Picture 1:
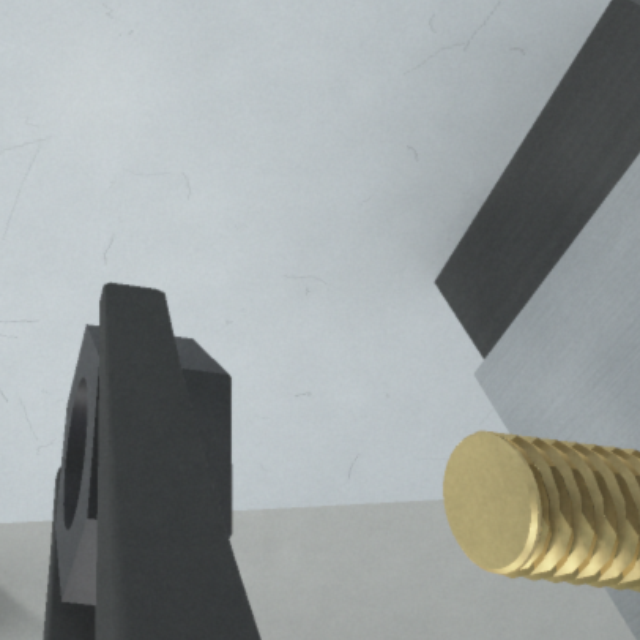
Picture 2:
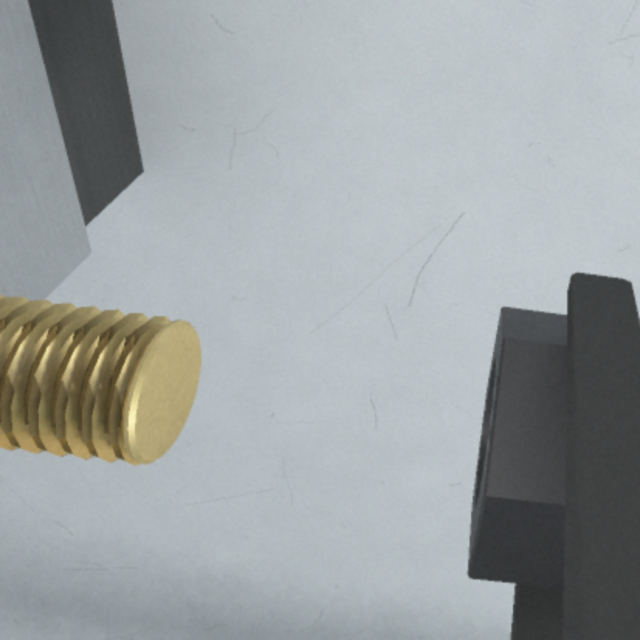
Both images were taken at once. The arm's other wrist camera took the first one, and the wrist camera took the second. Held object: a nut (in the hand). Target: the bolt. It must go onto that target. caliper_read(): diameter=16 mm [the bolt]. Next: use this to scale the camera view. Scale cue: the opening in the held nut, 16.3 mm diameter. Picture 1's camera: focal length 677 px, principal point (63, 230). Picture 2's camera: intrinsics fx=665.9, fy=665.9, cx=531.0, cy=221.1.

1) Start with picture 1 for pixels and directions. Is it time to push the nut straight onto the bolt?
Yes. It's lined up and straight, so guide it straight on.
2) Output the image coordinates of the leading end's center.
(193, 465)
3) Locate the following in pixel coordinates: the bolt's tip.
(483, 500)
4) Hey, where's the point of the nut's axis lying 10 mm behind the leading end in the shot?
(106, 455)
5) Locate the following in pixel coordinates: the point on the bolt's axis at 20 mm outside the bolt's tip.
(318, 480)
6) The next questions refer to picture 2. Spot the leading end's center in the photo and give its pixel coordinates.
(485, 430)
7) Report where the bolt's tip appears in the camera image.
(171, 391)
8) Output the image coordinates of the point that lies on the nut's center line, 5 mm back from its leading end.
(529, 436)
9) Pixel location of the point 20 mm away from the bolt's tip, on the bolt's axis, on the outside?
(354, 414)
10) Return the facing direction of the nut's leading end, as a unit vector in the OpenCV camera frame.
[-0.99, -0.14, -0.07]
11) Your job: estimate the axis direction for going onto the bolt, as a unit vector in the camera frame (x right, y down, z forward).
[-0.99, -0.15, -0.06]
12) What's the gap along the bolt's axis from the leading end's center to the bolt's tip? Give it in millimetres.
34.7 mm
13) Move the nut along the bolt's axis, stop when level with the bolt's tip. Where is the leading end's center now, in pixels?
(171, 391)
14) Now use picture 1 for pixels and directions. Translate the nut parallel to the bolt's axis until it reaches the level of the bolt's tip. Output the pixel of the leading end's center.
(483, 500)
